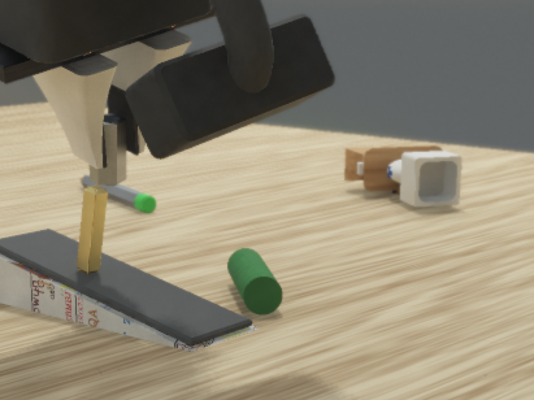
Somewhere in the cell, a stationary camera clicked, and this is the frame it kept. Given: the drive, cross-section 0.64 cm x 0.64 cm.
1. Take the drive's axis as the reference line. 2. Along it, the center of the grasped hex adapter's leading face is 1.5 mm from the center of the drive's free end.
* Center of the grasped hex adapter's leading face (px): (107, 179)
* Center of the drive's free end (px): (96, 187)
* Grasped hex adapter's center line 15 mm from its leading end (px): (107, 140)
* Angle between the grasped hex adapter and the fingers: 6.7°
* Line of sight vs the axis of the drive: 73.2°
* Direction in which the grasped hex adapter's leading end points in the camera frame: [-0.03, 0.86, 0.50]
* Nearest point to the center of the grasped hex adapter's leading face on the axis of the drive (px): (96, 183)
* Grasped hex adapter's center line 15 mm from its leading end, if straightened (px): (112, 139)
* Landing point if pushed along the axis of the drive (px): (107, 183)

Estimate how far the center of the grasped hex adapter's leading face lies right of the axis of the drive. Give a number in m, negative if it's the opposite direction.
0.0039

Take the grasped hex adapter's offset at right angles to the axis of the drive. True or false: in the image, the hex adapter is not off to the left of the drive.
True

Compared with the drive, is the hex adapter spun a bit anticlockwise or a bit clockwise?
anticlockwise

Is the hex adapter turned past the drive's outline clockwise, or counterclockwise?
counterclockwise

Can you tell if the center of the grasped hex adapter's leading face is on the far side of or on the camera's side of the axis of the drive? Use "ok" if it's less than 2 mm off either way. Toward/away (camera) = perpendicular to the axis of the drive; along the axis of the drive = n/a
Far side

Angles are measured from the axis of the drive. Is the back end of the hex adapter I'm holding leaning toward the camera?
Yes.

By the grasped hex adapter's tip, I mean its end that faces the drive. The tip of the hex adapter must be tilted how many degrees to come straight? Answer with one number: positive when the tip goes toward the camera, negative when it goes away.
+5.9°

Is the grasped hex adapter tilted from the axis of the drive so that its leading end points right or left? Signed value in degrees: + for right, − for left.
5.8
